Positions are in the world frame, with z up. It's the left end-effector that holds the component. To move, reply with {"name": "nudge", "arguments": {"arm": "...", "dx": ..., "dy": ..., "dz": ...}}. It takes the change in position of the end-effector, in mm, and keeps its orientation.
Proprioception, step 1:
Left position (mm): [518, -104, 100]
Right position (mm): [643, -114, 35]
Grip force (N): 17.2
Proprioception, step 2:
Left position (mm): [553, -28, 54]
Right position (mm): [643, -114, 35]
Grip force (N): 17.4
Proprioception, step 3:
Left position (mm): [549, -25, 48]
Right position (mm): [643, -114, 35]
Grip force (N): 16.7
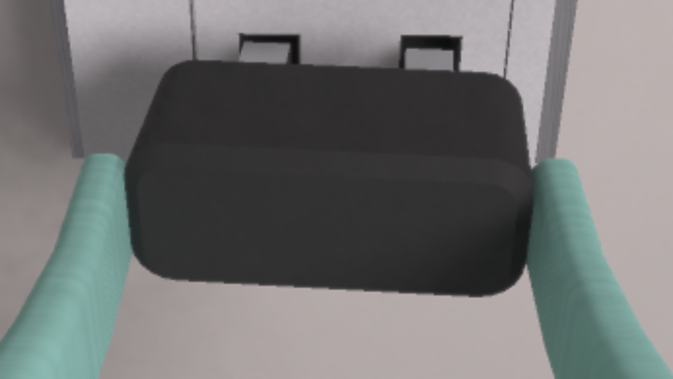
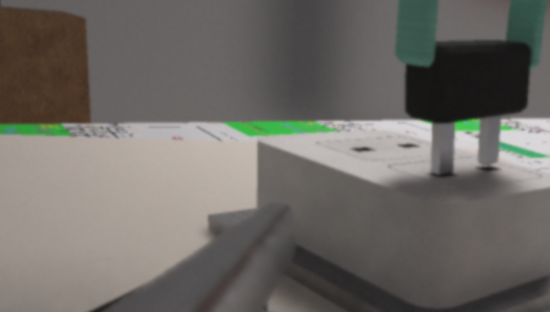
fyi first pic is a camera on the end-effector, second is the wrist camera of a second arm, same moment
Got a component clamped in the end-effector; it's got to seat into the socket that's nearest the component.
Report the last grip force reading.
16.7 N
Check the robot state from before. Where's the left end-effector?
[549, -25, 48]
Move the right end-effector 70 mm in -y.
{"name": "nudge", "arguments": {"arm": "right", "dx": 0, "dy": -70, "dz": 0}}
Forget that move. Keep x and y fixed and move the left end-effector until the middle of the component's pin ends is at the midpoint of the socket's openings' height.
{"name": "nudge", "arguments": {"arm": "left", "dx": 0, "dy": 0, "dz": -1}}
